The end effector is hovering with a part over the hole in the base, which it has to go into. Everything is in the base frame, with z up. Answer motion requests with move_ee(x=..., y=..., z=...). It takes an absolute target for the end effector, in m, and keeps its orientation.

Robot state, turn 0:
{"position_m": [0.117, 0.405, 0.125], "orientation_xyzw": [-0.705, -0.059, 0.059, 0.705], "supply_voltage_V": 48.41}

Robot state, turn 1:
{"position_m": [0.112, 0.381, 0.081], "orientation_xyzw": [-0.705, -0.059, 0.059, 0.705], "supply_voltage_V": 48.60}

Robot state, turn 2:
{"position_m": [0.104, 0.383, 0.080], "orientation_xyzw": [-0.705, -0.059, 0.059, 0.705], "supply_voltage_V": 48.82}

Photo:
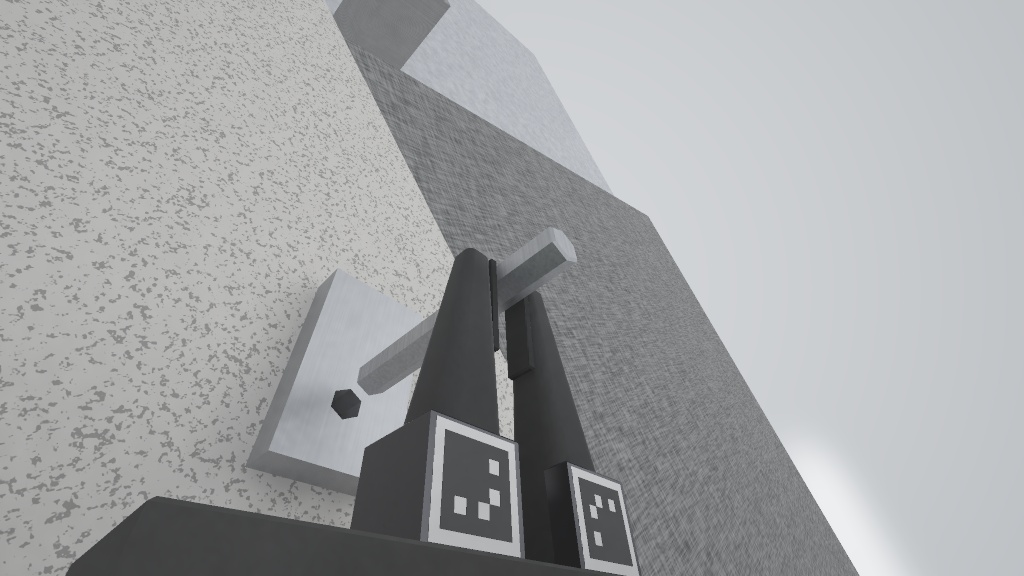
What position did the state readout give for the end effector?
[0.104, 0.383, 0.080]
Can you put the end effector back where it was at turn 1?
move_ee(x=0.112, y=0.381, z=0.081)
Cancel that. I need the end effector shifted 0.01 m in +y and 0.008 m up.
move_ee(x=0.104, y=0.393, z=0.088)
